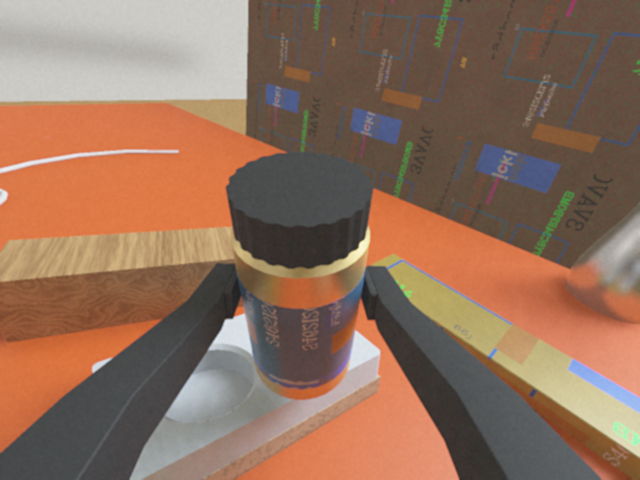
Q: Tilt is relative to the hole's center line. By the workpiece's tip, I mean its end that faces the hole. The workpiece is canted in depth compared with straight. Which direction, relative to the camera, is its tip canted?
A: Away from the camera

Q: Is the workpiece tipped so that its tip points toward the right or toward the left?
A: Its tip points toward the right.

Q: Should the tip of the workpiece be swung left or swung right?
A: It should be swung left.

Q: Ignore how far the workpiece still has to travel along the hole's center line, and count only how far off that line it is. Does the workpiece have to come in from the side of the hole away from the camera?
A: No

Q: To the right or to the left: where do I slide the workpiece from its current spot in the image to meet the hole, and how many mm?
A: To the left, 38.2 mm

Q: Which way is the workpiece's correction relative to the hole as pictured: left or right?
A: Left

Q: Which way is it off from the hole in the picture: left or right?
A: Right
